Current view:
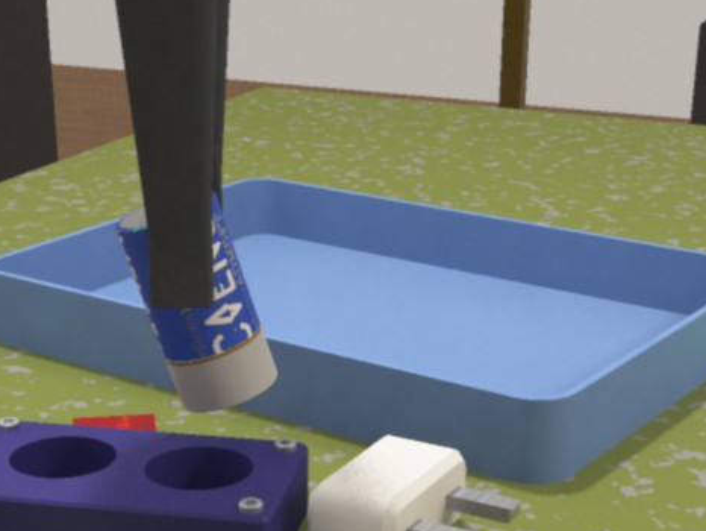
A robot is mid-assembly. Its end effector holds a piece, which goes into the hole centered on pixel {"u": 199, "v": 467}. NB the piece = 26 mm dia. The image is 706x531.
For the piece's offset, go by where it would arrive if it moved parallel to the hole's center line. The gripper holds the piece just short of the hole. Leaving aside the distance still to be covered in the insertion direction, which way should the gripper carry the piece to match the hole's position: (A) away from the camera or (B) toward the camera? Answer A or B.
B

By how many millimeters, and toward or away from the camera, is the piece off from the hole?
23.9 mm away from the camera.

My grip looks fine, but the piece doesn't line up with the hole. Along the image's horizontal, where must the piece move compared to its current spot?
To the left of it.

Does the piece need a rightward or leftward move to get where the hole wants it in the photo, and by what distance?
Leftward, 8.5 mm

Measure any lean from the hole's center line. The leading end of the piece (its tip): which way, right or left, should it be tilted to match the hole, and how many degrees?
Left, 17°
